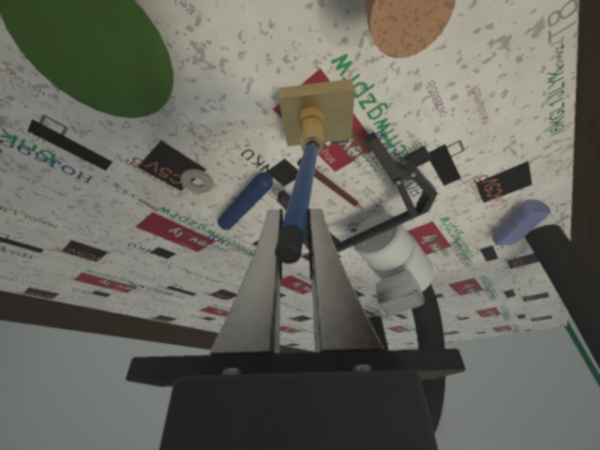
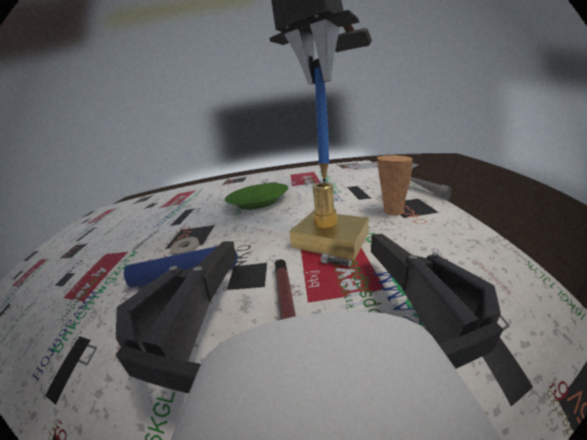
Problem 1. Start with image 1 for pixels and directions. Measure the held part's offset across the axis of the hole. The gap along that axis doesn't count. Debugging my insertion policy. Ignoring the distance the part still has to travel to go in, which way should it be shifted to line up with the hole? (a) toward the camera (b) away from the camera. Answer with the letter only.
b
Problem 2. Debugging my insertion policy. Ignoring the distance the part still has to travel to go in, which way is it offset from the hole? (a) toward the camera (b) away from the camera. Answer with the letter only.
a
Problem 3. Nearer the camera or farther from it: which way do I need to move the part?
Farther from it.
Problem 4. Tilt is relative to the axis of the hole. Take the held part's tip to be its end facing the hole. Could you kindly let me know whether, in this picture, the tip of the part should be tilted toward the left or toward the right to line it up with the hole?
The tip should be tilted toward the left.
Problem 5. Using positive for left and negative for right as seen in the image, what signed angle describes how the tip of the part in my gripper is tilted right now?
-6°
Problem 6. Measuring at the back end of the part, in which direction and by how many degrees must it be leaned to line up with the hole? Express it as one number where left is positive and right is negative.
-6°
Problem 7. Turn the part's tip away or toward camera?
toward
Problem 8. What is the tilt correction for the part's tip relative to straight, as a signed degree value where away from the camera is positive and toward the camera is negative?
-21°
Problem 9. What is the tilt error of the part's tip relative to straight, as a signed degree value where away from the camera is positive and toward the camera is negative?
+21°
